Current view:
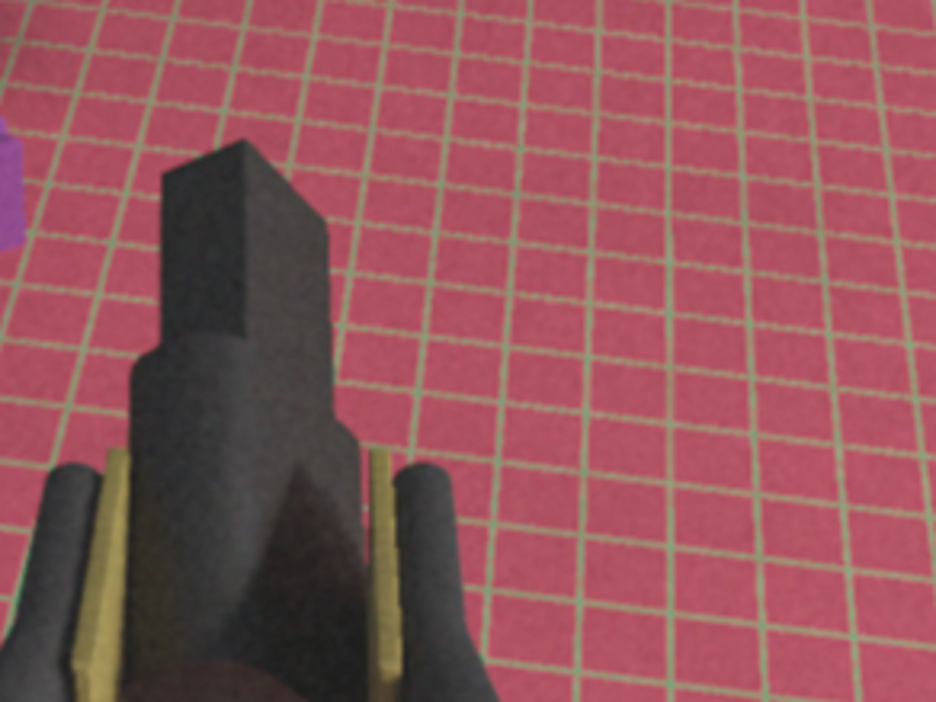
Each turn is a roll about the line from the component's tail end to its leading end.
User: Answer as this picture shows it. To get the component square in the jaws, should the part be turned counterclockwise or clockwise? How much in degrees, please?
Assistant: 31° clockwise
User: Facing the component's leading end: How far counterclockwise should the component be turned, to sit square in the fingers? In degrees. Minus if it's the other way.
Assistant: 31
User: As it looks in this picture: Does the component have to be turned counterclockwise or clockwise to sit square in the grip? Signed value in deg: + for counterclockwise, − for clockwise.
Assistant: -31
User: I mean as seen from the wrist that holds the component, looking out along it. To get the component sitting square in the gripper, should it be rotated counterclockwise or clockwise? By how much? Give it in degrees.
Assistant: 31° clockwise
